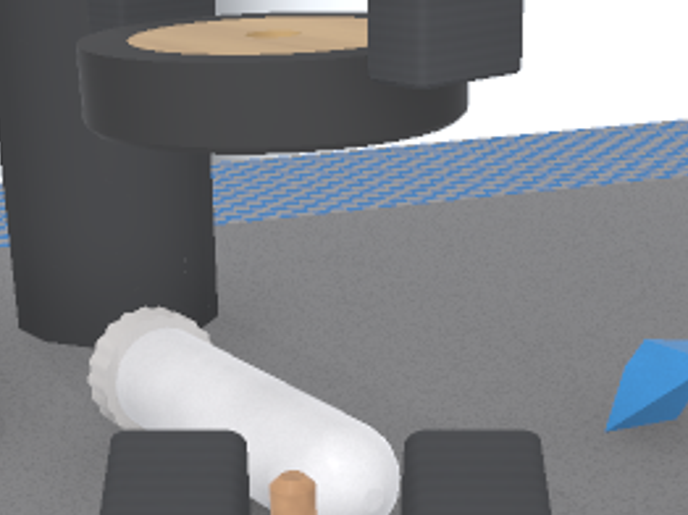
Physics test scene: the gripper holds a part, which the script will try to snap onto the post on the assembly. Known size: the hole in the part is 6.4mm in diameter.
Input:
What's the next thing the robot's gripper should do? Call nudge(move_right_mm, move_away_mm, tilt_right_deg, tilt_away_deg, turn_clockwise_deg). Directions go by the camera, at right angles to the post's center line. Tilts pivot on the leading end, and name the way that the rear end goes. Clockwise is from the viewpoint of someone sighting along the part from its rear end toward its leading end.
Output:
nudge(0.0, 0.0, 0, 0, 0)

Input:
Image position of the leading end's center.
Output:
(276, 117)

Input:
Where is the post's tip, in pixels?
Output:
(292, 475)

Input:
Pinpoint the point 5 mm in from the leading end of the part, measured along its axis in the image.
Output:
(274, 71)

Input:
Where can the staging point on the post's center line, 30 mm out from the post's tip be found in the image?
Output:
(282, 246)

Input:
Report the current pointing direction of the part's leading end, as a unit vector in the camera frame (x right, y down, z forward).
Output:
[0.03, 0.90, 0.43]

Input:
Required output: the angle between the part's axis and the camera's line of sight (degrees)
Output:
80 degrees

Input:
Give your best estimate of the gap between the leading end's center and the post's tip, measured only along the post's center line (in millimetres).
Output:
45 mm

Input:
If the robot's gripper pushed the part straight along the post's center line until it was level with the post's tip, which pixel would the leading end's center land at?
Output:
(292, 475)
